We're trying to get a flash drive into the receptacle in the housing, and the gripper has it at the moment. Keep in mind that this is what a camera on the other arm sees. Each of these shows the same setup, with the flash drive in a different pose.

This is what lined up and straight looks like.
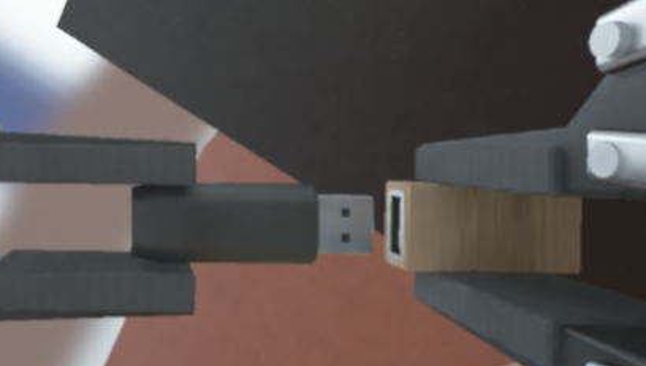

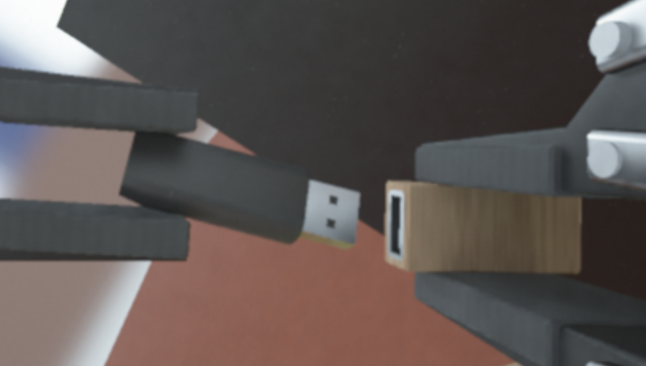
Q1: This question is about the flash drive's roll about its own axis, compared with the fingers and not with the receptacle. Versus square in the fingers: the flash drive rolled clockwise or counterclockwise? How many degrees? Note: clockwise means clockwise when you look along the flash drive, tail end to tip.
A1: counterclockwise, 22°
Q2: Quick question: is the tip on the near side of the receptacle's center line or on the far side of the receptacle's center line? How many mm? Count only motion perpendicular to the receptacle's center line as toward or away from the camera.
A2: far side, 1.5 mm
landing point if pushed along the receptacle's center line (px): x=392, y=221

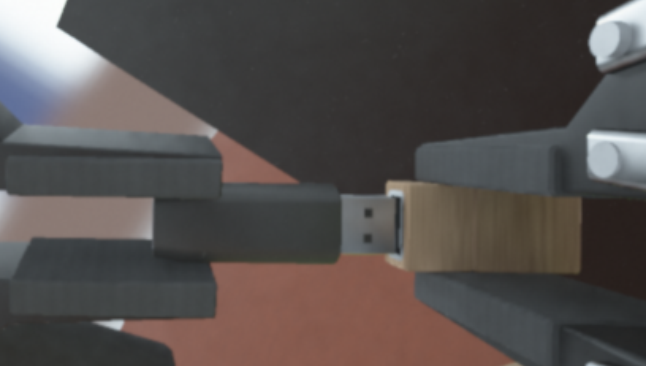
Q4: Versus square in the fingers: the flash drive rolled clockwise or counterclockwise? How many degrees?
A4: counterclockwise, 11°
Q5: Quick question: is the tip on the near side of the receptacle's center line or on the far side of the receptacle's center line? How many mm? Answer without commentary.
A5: near side, 0.2 mm
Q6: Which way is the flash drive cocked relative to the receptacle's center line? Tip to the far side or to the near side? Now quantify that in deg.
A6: 0°
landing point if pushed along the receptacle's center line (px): x=396, y=224

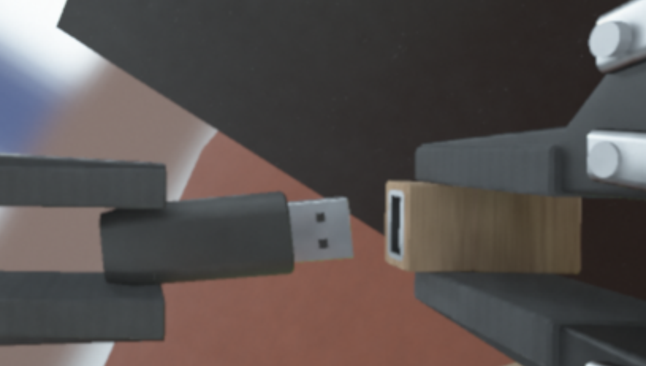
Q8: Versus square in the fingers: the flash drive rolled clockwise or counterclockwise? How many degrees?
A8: counterclockwise, 1°
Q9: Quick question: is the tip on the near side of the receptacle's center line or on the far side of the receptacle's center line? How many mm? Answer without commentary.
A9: near side, 4.9 mm
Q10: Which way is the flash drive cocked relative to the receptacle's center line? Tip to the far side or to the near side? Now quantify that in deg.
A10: near side, 6°
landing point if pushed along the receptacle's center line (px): x=407, y=227

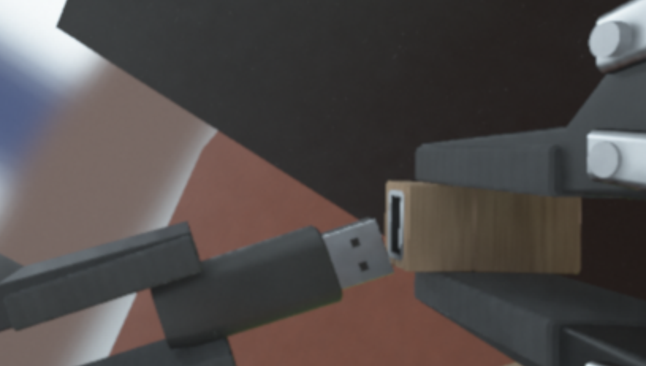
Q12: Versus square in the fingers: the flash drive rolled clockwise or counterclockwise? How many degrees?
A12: 0°
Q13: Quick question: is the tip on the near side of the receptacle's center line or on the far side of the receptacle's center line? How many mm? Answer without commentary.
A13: far side, 2.2 mm
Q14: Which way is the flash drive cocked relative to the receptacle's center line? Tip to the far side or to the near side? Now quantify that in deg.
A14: near side, 7°
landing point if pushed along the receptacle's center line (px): x=392, y=244

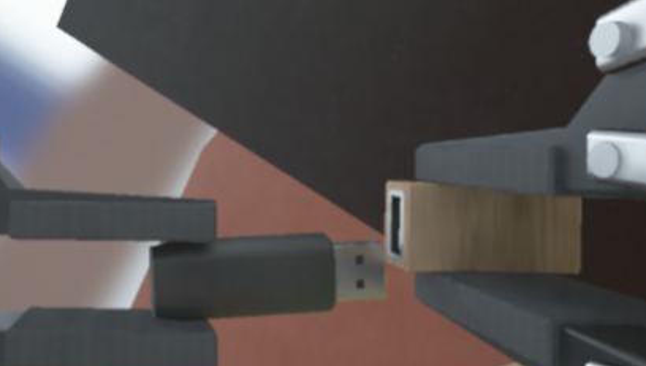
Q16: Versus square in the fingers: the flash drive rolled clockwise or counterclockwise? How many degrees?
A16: clockwise, 6°
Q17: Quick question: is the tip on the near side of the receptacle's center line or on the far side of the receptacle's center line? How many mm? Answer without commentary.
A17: far side, 5.3 mm
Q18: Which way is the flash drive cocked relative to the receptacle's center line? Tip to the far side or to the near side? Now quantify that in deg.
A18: far side, 4°
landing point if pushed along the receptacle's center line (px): x=387, y=268

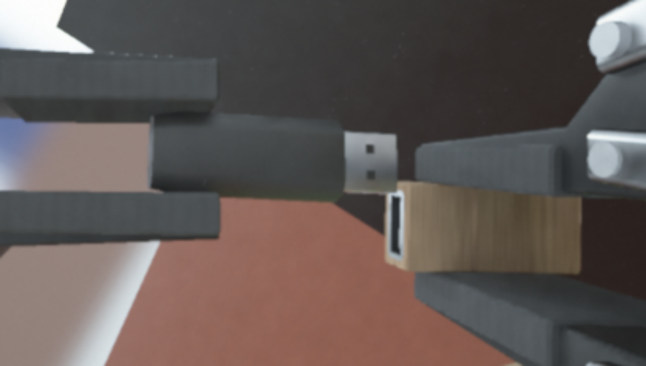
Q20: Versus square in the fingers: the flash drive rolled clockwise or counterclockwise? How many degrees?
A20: 0°
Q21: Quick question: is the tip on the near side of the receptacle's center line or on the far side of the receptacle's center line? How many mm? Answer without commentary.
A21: near side, 3.6 mm
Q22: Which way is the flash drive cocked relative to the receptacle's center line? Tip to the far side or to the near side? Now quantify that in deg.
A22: far side, 4°
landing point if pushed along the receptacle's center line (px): x=402, y=164

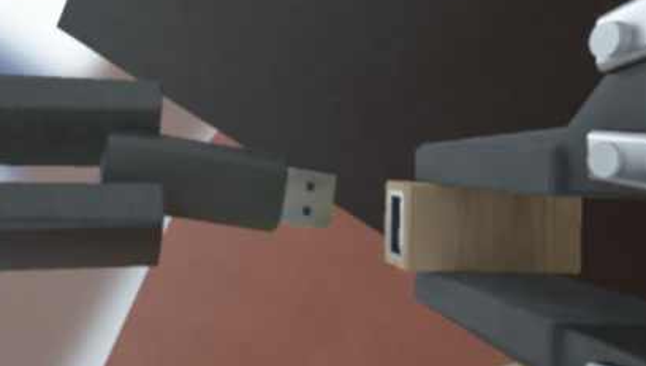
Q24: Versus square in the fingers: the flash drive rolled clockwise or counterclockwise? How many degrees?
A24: clockwise, 30°
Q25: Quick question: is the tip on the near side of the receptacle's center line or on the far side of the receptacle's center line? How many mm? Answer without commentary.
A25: far side, 3.4 mm
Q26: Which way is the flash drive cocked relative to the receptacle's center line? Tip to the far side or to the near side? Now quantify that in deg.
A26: far side, 9°
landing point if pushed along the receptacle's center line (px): x=387, y=202
